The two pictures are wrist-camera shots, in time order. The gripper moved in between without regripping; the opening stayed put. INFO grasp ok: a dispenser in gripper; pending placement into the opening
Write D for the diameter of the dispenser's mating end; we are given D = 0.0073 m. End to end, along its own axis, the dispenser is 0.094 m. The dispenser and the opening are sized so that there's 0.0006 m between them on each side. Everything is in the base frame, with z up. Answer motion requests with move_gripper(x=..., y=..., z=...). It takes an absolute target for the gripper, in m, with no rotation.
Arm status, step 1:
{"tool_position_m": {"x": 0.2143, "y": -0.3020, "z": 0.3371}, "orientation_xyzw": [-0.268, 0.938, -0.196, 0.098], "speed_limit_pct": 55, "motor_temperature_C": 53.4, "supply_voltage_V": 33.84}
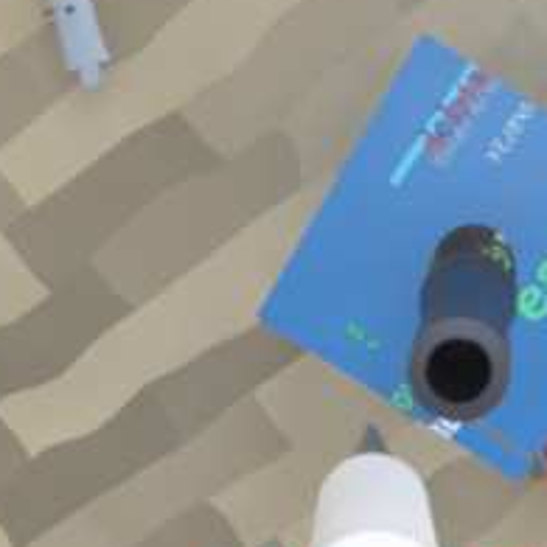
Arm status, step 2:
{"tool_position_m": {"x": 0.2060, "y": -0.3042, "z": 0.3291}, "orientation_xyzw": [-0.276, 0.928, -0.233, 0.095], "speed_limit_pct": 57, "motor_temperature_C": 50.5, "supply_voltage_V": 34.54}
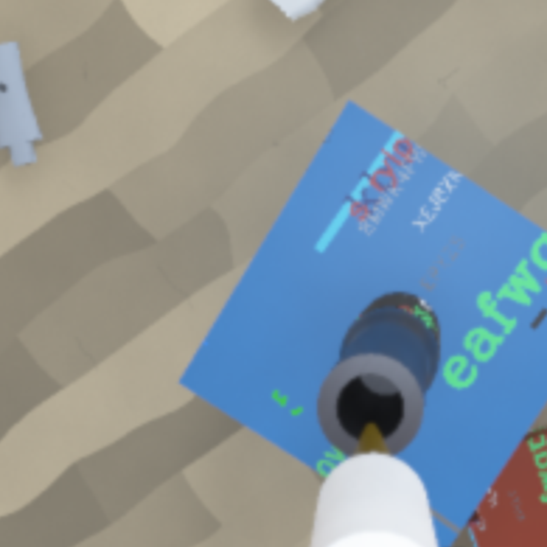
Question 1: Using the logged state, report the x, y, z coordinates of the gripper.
{"x": 0.2060, "y": -0.3042, "z": 0.3291}

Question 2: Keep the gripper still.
move_gripper(x=0.2060, y=-0.3042, z=0.3291)
